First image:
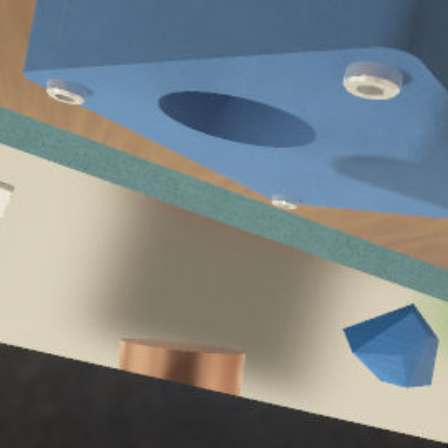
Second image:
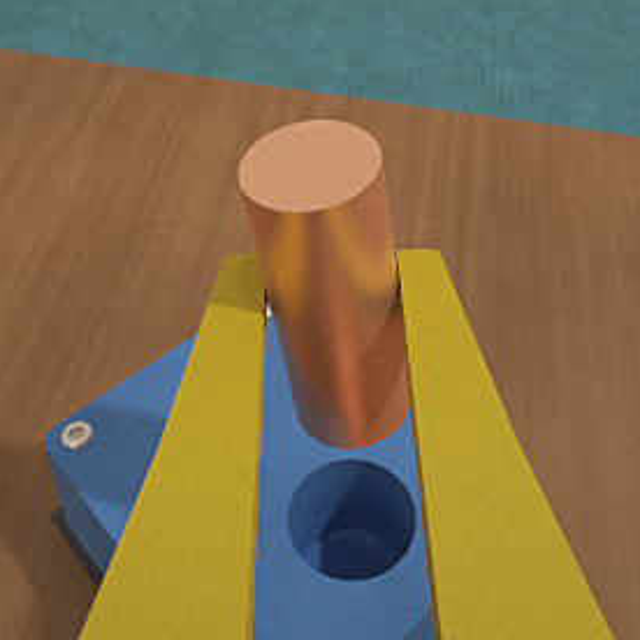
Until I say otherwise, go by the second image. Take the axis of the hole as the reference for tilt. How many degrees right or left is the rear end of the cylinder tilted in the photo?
7° left.
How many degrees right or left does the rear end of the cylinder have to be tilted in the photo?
7° right.
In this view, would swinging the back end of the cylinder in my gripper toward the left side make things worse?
Yes
